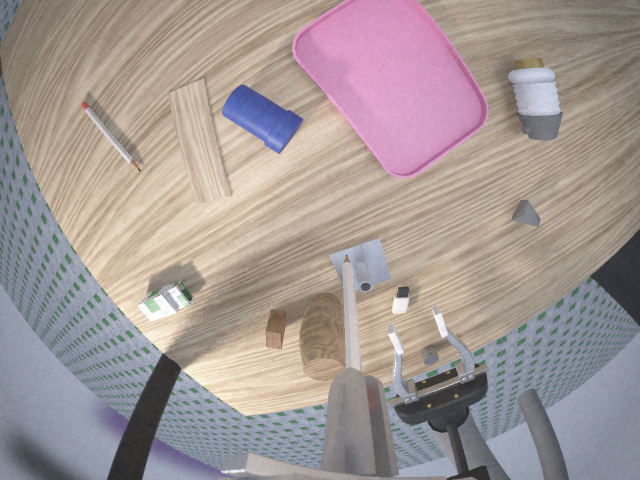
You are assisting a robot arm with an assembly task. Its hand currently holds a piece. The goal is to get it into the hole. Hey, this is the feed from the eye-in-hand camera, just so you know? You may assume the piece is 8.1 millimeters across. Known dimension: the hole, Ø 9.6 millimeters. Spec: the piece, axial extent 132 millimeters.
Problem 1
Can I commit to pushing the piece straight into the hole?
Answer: No. Move the piece 1.18 cm right and 3.95 cm away from the camera. Then push it straight in.
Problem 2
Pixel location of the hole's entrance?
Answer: (365, 286)
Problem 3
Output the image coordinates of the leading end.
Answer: (346, 254)
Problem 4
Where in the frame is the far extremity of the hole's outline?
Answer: (366, 290)
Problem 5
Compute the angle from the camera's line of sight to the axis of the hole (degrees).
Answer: 38°
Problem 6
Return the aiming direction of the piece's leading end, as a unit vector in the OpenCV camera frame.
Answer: [0.05, -0.45, 0.89]
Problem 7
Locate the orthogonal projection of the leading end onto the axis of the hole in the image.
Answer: (366, 289)
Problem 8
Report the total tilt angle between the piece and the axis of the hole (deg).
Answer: 1°
